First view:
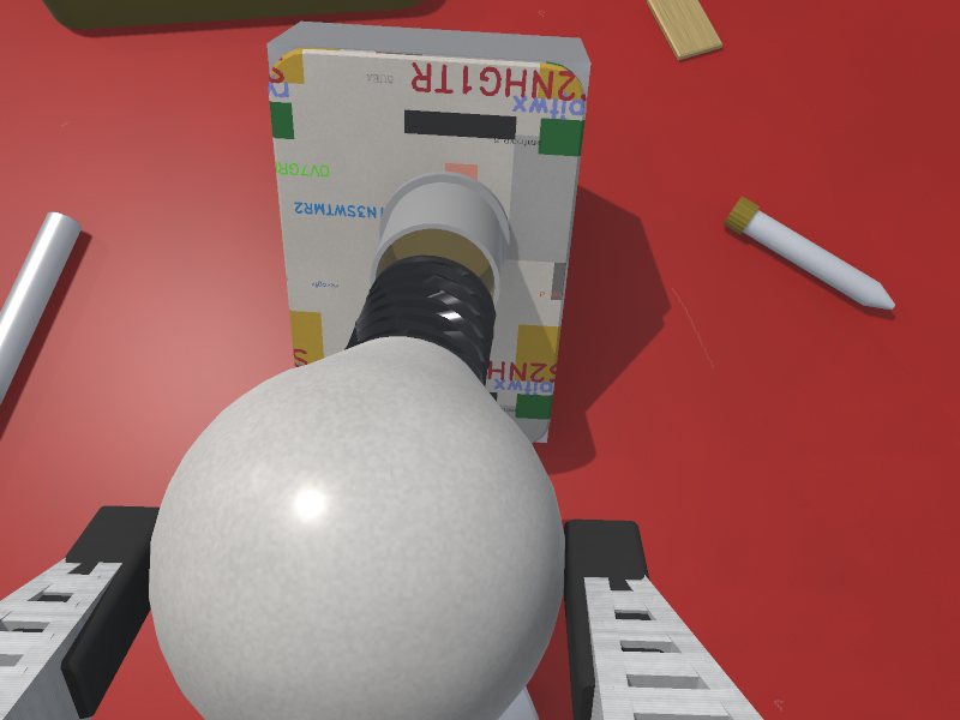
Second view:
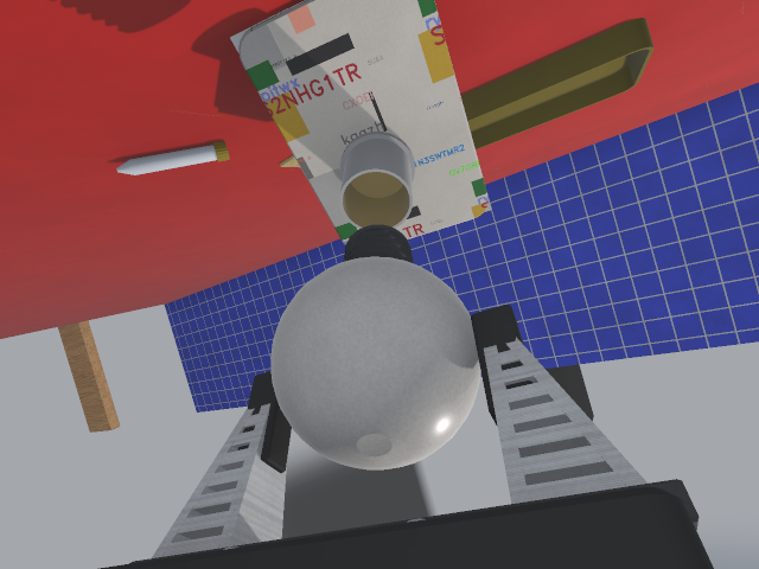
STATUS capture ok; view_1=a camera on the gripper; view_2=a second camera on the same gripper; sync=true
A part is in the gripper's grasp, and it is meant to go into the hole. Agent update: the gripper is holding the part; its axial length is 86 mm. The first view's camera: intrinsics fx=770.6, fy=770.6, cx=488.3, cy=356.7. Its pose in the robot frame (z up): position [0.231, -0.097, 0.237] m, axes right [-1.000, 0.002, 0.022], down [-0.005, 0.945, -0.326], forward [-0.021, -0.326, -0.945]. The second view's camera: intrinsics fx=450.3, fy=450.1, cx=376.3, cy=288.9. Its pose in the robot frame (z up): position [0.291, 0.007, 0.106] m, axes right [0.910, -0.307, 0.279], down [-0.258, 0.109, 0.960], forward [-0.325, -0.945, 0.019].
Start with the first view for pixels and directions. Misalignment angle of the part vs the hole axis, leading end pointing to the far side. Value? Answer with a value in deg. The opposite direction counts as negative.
-9

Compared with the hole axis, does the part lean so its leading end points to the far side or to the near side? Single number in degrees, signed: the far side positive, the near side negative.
-9

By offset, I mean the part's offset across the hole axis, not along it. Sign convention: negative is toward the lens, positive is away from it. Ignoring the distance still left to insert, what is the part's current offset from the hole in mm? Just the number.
-7.4

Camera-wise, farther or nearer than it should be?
Nearer

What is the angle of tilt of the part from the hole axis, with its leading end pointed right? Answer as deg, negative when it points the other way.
2

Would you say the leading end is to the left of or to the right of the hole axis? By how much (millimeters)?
0.4 mm right

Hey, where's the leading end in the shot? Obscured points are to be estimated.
(432, 307)

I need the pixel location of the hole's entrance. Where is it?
(435, 284)

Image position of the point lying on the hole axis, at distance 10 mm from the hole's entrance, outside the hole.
(431, 305)

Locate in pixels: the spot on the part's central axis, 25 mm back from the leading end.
(409, 392)

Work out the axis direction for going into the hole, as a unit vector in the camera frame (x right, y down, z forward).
[0.03, -0.53, 0.85]

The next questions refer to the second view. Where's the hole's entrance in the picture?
(376, 202)

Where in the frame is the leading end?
(378, 253)

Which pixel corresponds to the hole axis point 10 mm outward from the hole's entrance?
(375, 216)

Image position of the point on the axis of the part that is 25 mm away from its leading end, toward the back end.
(377, 290)

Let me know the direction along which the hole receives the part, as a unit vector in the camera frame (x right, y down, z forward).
[0.02, -0.68, 0.73]

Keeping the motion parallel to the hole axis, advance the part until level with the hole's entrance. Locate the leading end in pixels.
(379, 217)

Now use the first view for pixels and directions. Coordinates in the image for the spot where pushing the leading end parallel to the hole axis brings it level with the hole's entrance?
(442, 256)
